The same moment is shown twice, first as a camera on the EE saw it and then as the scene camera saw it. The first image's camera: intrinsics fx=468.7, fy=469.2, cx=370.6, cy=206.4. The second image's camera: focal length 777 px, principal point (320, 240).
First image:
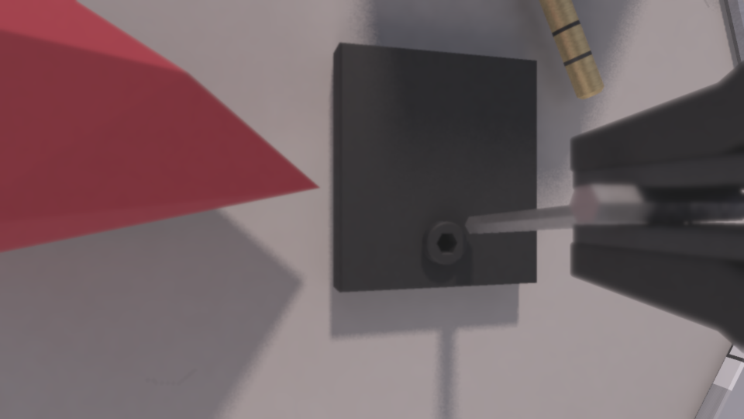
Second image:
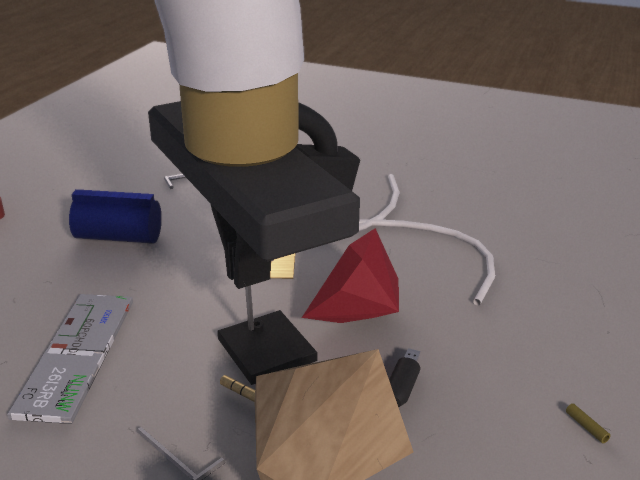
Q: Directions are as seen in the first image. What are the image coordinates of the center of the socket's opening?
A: (447, 243)
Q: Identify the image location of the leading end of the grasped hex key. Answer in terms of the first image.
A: (472, 225)
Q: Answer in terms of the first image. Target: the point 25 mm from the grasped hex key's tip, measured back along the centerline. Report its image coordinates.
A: (552, 218)
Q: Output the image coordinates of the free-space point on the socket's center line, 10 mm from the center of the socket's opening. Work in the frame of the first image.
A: (469, 247)
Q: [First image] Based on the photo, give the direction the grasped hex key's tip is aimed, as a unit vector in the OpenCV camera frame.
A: [-0.31, 0.08, 0.95]
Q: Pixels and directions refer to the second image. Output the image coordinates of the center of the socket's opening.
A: (256, 323)
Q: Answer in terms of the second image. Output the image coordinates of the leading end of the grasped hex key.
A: (251, 328)
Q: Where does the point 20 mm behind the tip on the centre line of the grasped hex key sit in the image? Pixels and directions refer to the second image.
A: (249, 305)
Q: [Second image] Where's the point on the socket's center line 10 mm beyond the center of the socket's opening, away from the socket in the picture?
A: (255, 311)
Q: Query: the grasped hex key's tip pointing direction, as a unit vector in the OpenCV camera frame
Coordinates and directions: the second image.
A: [0.00, 0.80, 0.60]
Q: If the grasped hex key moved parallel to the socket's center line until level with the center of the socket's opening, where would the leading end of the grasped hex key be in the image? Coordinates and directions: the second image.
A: (251, 329)
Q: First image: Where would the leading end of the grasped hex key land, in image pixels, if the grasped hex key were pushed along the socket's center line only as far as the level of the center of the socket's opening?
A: (471, 225)
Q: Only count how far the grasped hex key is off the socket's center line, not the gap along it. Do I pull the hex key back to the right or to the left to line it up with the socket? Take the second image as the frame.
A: right
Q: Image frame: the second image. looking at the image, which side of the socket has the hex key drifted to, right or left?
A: left
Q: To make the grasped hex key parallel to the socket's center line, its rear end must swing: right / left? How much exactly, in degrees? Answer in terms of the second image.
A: 1.1 degrees right
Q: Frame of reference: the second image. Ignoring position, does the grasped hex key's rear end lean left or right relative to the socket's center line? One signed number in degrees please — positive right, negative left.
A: -1.1
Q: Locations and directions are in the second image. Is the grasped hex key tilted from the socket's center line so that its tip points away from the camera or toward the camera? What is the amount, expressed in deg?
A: 5.5 degrees away
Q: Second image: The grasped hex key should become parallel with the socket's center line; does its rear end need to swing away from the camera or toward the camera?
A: away
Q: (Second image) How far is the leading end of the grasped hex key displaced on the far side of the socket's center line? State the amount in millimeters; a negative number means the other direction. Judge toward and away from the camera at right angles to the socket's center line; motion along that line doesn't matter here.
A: -6
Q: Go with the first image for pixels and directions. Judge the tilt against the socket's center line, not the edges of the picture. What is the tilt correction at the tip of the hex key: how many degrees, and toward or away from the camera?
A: 2.7° away from the camera
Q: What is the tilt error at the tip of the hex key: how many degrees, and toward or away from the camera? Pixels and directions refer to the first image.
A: 2.7° toward the camera
